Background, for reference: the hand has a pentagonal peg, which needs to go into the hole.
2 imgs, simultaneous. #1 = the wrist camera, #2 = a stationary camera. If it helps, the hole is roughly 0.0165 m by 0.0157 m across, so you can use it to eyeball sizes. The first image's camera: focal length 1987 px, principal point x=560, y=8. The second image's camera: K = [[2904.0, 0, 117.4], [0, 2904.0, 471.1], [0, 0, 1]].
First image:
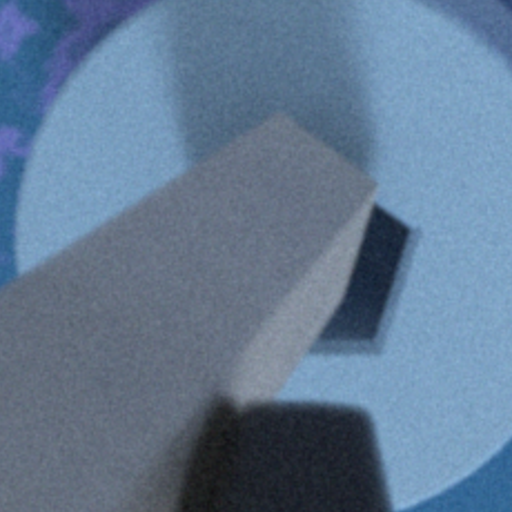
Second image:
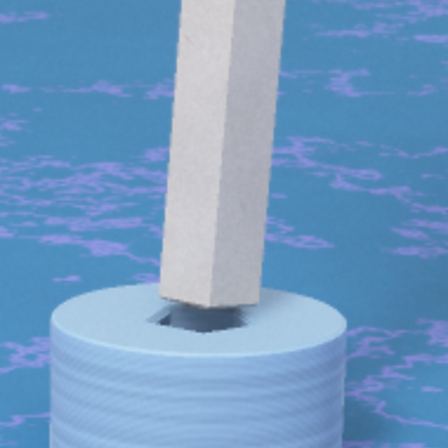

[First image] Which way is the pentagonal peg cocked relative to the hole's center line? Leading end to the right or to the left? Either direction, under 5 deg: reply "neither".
neither

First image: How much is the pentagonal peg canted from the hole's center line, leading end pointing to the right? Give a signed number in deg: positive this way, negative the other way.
-0.9

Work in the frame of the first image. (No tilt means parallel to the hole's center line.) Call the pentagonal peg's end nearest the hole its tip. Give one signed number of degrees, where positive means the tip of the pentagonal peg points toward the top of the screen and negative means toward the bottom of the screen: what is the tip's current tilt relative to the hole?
-4.2

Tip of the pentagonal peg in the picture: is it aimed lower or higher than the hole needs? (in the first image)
lower

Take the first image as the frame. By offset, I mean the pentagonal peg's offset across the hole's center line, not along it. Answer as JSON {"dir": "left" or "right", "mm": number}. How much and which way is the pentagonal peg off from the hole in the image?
{"dir": "left", "mm": 2.1}

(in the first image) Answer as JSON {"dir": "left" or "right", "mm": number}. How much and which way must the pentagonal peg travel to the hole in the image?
{"dir": "right", "mm": 2.1}

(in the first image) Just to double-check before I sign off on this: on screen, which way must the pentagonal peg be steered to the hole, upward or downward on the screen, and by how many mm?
Downward, 4.4 mm

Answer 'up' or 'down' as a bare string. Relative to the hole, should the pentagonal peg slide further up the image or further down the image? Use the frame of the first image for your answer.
down

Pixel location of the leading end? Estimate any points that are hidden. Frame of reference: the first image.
x=281, y=214

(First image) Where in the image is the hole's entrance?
x=311, y=261

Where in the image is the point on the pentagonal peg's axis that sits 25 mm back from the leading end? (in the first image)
x=222, y=270

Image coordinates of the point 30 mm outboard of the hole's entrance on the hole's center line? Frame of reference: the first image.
x=239, y=372

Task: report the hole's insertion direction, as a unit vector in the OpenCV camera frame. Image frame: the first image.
[0.04, -0.12, 0.99]

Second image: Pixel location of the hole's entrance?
x=202, y=318

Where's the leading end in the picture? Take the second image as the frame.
x=208, y=300

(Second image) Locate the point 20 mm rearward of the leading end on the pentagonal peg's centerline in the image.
x=218, y=177

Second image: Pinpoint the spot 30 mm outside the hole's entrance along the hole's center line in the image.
x=207, y=133

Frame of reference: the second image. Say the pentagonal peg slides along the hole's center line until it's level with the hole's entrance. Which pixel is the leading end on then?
x=207, y=311

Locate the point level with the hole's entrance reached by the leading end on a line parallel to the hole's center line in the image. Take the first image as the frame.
x=285, y=209

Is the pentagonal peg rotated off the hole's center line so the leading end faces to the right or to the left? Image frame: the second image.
left

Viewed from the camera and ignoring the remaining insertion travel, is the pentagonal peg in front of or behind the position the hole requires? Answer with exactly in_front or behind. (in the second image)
behind

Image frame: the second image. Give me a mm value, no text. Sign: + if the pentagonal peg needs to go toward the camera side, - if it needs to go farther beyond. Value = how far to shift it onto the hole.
4.8
